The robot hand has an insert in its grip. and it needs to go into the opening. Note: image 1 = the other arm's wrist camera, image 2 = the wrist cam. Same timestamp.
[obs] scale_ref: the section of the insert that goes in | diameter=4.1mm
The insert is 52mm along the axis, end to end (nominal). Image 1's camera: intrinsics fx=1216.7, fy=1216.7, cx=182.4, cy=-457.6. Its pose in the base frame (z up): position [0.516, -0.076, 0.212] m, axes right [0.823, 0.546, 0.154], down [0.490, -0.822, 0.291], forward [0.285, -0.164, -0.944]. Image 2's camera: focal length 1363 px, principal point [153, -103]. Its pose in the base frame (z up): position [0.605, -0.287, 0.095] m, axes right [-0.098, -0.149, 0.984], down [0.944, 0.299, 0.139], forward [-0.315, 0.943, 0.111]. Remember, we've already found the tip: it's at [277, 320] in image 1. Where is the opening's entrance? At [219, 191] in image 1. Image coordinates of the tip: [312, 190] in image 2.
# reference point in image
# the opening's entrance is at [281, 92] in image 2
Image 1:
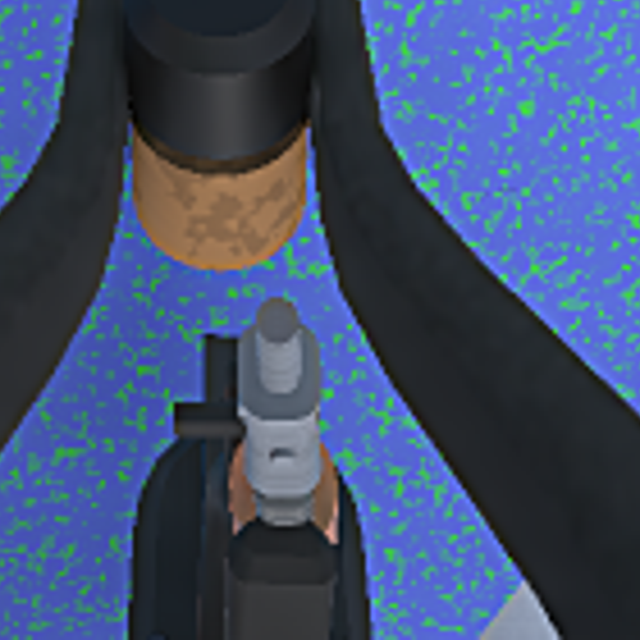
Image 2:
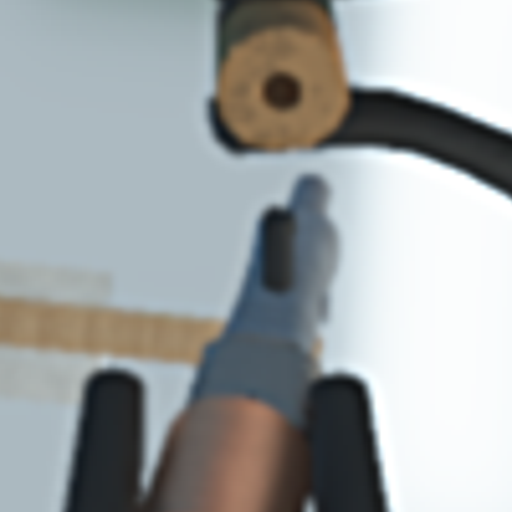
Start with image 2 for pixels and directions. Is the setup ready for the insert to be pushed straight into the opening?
No. Tilt the insert's tail end 12° to the right, pivoting on its tip. Move the insert 2.3 mm to the left and 5.4 mm toward the viewer. Then push it straight in.
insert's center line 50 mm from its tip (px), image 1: [284, 515]
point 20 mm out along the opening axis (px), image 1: [220, 339]
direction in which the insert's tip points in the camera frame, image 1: [-0.06, -0.81, -0.58]
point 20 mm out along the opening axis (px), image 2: [288, 178]
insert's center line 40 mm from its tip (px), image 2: [238, 457]
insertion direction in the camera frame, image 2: [0.05, -0.29, 0.96]
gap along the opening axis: 12.8 mm
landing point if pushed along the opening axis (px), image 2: [305, 134]
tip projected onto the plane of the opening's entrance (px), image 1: [279, 222]
